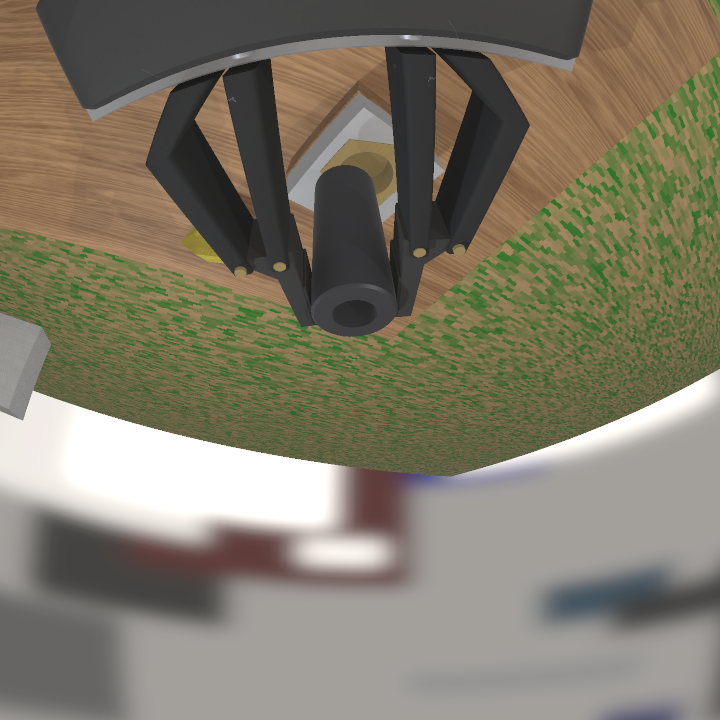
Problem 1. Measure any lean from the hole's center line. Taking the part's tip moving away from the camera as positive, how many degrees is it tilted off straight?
4°

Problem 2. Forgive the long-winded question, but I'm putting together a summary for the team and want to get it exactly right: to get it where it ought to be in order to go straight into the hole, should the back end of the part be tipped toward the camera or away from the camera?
Away

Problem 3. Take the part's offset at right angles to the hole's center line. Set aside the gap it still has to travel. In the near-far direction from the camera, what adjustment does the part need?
Move it farther from the camera.

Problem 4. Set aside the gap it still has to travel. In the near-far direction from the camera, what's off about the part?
It's too near the camera.

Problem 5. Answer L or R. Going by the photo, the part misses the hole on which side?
L

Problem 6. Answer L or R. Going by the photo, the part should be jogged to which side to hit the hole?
R
